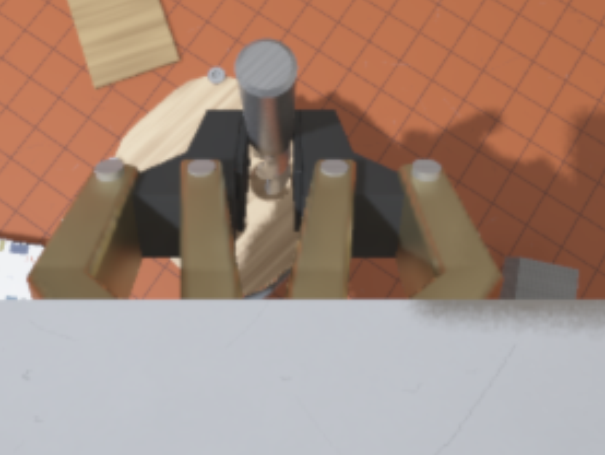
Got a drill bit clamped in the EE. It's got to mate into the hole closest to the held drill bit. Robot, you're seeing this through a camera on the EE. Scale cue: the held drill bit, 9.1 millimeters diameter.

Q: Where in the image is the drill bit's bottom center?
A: (274, 179)

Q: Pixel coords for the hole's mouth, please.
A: (270, 179)

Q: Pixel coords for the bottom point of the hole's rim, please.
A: (270, 200)

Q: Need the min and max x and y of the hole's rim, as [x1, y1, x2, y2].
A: [249, 159, 291, 200]

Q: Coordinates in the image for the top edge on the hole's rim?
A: (270, 159)

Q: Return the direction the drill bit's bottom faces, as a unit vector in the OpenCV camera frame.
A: [0.00, 0.22, 0.97]

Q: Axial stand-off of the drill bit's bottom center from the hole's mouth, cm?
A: Can't tell exactly when looking along the axis: roughly 0.00 to 1.50 cm. A side view would settle it.

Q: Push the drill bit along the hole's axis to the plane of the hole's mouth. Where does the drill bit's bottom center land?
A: (274, 181)

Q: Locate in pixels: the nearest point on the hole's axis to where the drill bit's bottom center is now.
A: (270, 178)

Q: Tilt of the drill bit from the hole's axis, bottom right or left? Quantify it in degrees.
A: 0 degrees

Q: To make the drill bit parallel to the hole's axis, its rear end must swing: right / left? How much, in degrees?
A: 0 degrees
